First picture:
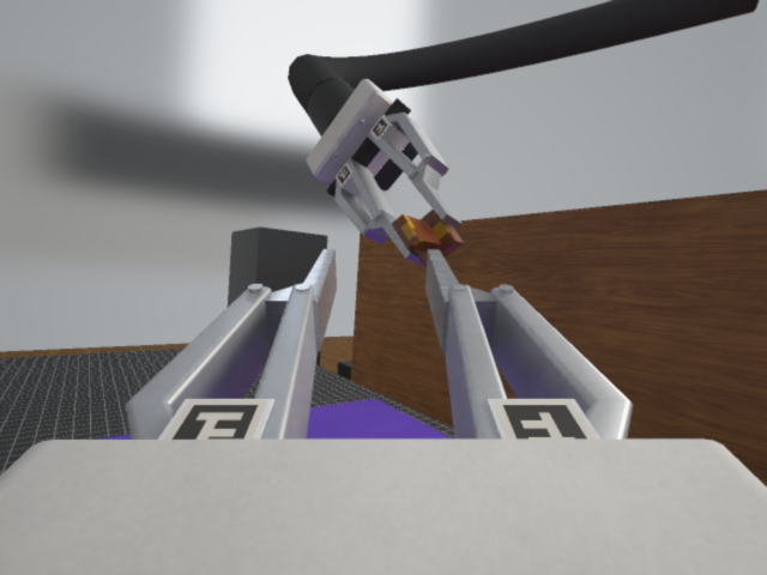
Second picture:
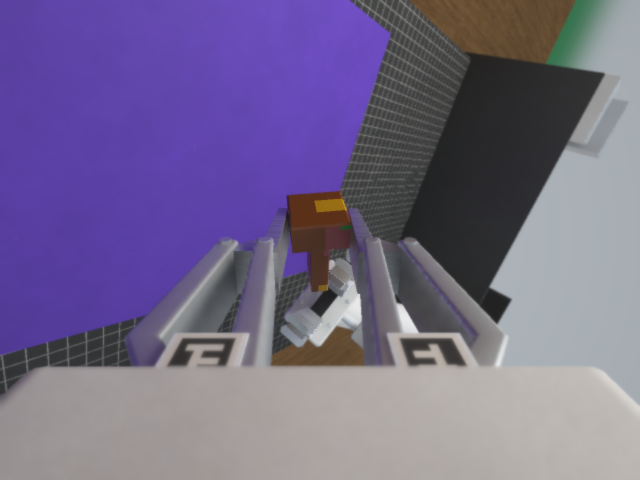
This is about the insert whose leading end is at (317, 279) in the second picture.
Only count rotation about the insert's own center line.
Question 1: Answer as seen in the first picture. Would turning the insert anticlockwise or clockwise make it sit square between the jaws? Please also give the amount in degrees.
8.3 degrees anticlockwise
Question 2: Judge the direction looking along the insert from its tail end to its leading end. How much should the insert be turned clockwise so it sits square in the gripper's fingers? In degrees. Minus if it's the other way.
8.3
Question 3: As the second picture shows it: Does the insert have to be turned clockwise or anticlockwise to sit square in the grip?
Clockwise
